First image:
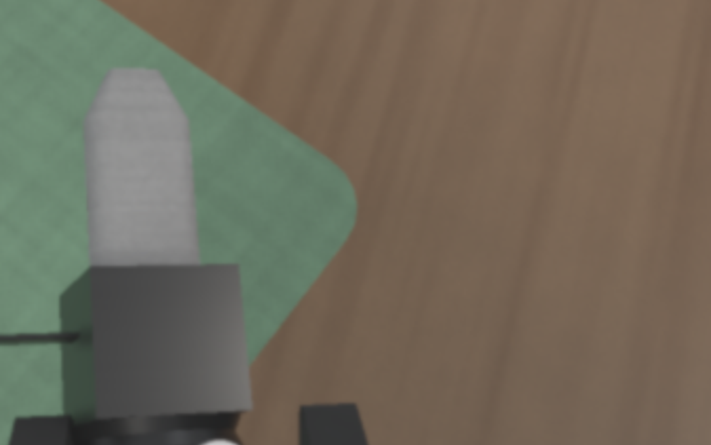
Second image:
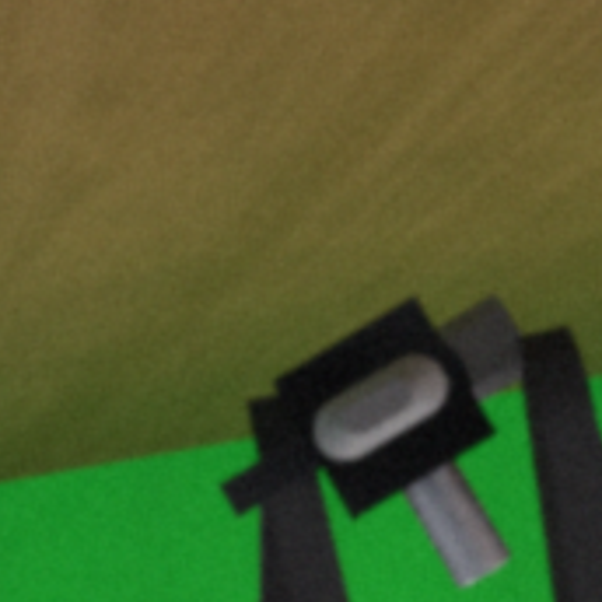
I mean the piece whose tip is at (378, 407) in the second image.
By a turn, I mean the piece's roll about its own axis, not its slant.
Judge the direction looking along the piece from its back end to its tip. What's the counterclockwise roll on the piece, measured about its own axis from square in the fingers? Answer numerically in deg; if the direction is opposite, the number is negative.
-17
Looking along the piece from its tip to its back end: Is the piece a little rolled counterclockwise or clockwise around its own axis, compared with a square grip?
counterclockwise
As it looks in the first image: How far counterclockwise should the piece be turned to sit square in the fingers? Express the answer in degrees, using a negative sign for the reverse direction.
17
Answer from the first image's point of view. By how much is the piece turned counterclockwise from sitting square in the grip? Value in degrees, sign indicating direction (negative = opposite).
-17
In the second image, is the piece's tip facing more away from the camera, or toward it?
toward
